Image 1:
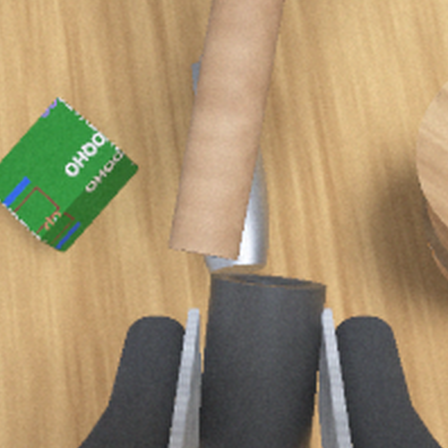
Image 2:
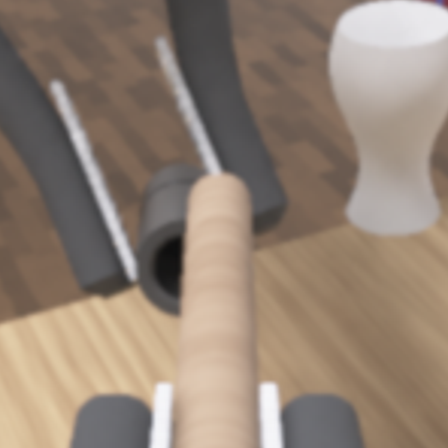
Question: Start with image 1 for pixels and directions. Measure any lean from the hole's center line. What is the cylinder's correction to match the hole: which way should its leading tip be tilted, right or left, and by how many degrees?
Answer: Right, 4.8 degrees
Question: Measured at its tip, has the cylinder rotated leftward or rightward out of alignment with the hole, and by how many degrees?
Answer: Leftward, 4.8°
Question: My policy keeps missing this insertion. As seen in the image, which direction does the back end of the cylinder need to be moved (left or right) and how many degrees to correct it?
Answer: Left, 4.8 degrees
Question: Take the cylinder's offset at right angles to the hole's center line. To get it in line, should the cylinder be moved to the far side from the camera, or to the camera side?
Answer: To the far side from the camera, 7 mm.
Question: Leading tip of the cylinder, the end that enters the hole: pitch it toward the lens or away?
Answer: Away
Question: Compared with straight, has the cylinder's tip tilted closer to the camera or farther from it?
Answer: Closer to the camera.
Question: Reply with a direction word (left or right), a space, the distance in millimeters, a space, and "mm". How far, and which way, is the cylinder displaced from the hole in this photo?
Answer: left 8 mm
